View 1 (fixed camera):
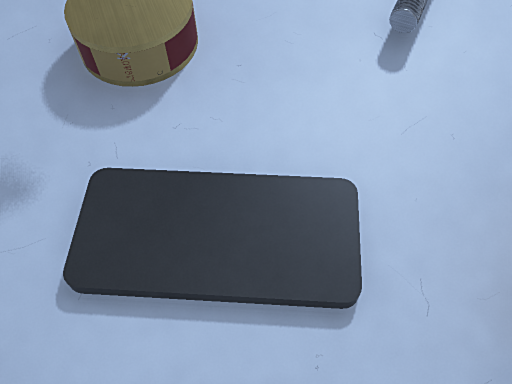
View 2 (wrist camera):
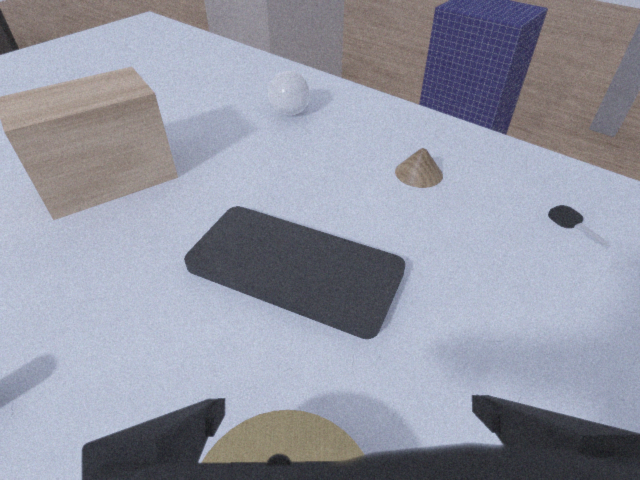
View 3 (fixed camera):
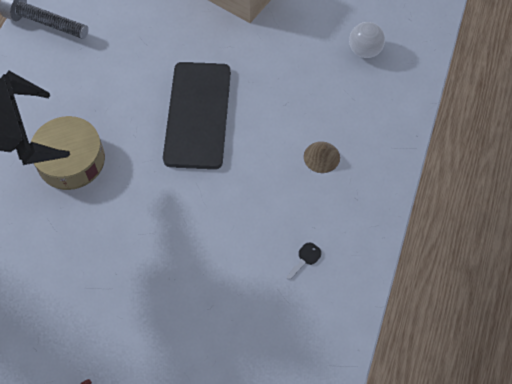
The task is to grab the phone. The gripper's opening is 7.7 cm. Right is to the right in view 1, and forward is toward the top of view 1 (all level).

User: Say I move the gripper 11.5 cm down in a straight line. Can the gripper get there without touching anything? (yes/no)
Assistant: no
